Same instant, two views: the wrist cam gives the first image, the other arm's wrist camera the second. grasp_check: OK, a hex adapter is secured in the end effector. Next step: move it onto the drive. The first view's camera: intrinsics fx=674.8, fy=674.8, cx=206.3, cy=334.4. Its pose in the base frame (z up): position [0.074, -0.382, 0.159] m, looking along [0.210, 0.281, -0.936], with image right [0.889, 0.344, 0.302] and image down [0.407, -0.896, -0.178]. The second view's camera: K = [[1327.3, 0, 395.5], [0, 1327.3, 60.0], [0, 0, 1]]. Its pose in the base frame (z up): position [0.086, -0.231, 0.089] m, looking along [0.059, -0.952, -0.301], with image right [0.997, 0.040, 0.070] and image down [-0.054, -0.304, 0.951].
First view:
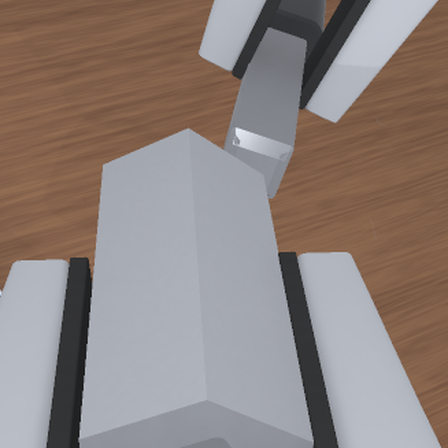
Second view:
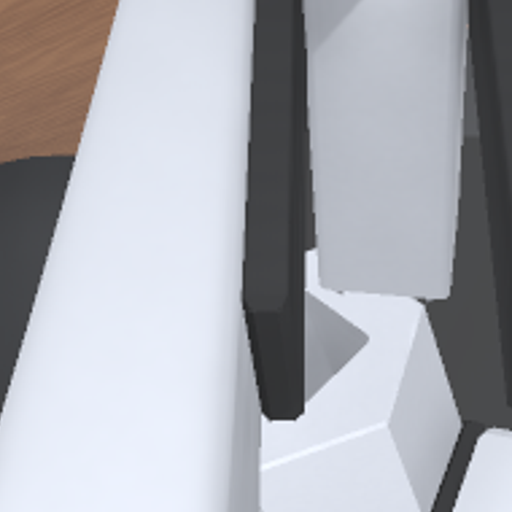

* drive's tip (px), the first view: (252, 170)

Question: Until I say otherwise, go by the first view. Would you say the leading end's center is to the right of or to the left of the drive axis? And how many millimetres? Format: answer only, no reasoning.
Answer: left, 8 mm

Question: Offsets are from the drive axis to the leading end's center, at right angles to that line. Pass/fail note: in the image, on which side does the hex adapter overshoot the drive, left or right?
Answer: Left
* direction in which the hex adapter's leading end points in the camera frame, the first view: [-0.05, -0.74, 0.67]
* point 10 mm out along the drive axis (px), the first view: (244, 209)
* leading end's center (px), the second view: (290, 349)
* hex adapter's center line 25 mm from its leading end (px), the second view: (358, 505)

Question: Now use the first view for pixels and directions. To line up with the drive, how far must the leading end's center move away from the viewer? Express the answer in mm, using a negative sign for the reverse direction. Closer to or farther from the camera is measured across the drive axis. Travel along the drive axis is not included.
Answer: 0
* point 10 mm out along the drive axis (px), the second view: (390, 335)
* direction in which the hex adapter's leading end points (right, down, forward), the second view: [-0.21, -0.73, -0.65]
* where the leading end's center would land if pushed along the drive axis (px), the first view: (197, 153)

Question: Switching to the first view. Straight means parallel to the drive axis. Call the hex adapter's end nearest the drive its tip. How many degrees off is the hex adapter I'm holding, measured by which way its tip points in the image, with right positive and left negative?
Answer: -12°

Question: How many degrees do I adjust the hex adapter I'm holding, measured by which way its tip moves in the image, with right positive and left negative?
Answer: 12°
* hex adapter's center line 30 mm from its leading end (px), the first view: (188, 385)
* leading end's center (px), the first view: (180, 206)
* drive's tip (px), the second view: (390, 257)
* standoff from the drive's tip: 14 mm
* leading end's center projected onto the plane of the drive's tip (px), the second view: (281, 245)
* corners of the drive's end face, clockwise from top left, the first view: (234, 139), (286, 156), (268, 199), (219, 184)
